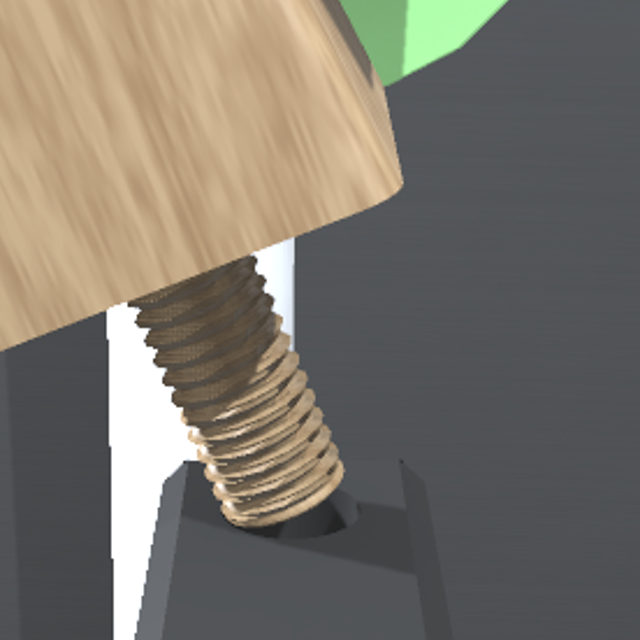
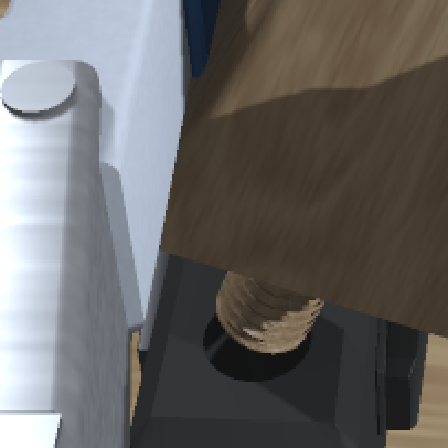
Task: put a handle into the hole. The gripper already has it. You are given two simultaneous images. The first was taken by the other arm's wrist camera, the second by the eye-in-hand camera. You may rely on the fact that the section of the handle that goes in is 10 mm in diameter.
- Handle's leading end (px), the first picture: (286, 494)
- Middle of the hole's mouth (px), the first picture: (290, 509)
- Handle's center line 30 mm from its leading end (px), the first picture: (121, 123)
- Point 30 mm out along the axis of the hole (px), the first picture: (290, 112)
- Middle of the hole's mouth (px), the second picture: (257, 337)
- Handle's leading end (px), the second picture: (261, 314)
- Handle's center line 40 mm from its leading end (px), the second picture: (409, 21)
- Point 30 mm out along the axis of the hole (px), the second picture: (235, 112)
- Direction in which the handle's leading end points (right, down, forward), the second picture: [-0.37, 0.76, 0.54]
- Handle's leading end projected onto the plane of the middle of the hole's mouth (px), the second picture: (263, 326)
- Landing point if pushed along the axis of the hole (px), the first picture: (286, 516)
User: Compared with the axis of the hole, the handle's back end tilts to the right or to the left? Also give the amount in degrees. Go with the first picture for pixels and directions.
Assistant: Left, 22°
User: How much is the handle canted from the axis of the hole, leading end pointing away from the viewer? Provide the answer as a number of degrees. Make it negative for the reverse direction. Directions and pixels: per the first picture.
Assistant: 1
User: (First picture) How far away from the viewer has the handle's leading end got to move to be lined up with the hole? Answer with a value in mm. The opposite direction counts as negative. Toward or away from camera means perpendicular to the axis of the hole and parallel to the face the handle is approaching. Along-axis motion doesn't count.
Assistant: 1.3
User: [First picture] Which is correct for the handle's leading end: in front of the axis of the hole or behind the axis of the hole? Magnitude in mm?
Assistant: In front, 1.3 mm
